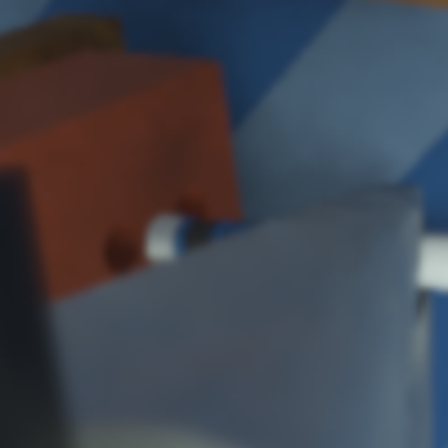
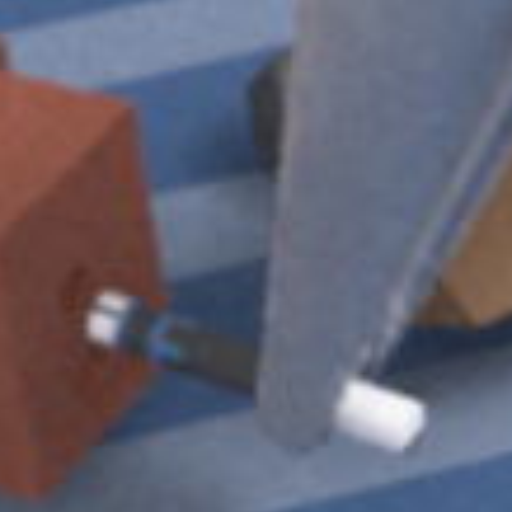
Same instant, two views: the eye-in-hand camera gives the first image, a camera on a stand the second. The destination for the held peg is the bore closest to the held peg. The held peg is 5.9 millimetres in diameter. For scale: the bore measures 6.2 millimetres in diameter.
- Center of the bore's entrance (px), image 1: [122, 249]
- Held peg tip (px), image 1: [161, 240]
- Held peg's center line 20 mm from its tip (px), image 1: [313, 252]
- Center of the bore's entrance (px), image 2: [75, 290]
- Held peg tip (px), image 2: [102, 316]
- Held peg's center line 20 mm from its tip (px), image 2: [244, 368]
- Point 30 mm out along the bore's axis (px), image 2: [288, 347]
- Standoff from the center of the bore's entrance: 3 mm
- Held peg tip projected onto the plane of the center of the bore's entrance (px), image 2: [81, 310]
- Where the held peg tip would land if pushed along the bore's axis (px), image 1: [140, 237]
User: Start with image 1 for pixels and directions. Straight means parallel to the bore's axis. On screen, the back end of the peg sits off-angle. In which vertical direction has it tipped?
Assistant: Up
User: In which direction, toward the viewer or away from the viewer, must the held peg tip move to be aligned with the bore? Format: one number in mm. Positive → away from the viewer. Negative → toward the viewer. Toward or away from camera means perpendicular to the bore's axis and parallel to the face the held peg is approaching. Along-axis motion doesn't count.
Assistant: -3
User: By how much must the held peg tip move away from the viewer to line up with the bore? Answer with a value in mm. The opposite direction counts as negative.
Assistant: -3
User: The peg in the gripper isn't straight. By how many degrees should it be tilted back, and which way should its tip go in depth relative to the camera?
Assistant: 5°, tip away from the camera
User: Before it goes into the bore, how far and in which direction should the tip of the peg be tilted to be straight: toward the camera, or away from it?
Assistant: 5° away from the camera
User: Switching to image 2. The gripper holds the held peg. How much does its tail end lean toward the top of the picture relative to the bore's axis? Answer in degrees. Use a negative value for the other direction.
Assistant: -4
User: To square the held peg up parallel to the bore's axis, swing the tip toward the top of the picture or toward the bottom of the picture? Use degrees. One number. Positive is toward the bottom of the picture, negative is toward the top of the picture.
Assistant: 4
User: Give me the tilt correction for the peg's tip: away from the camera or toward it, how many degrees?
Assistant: Away from the camera, 4°
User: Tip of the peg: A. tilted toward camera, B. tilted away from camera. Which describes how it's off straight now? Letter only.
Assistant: A
